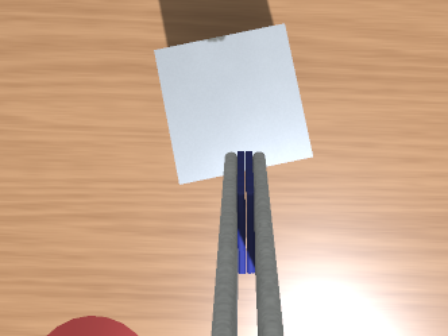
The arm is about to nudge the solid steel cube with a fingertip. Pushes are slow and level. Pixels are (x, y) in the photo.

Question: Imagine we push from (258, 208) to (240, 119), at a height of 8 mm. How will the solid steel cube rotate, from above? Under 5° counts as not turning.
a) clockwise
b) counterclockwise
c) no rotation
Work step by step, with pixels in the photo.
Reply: In the photo, it goes mostly up.
The center of mass is at (234, 94). Projected to the push's height, it's at (235, 90).
The push's line passes through the center of mass.
Pushing up, through the center of mass, slides it with almost no turn.
Answer: c
